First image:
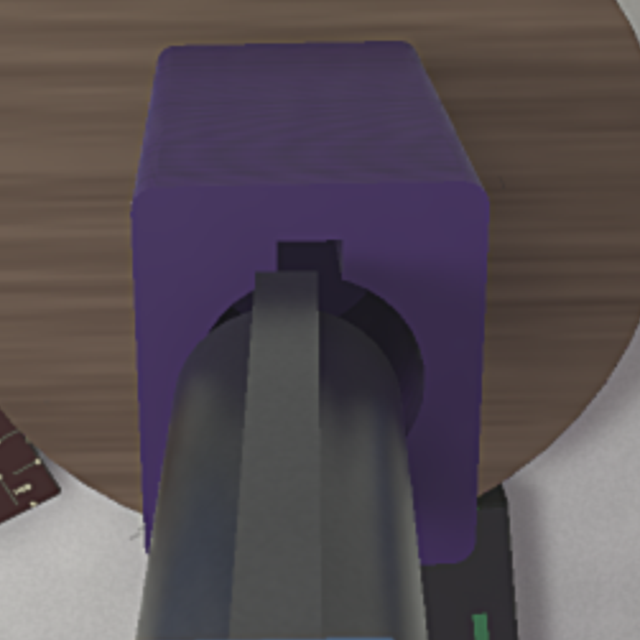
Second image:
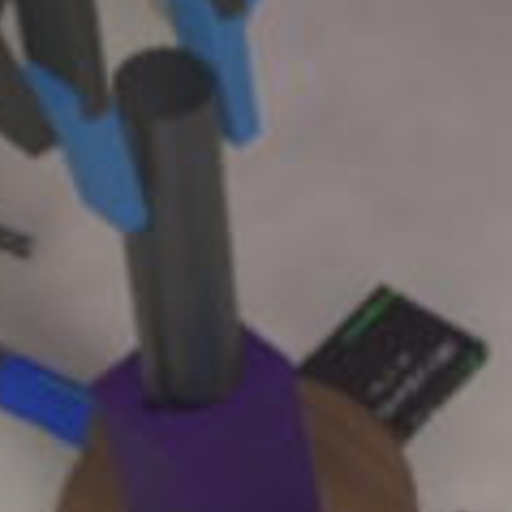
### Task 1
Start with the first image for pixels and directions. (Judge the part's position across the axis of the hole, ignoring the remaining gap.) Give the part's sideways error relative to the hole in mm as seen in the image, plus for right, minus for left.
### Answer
-2.6 mm

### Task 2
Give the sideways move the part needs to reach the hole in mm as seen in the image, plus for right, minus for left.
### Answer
+2.6 mm

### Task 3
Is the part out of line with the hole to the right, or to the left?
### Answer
left

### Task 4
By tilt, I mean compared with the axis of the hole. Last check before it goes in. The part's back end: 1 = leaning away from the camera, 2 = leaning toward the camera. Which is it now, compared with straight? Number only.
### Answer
1

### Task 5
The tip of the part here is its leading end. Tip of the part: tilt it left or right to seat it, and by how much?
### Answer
Left by 3°

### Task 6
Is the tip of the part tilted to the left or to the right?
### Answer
The tip is tilted to the right.

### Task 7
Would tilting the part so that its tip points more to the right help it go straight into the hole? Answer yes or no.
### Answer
no

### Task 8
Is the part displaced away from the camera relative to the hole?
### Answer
Yes
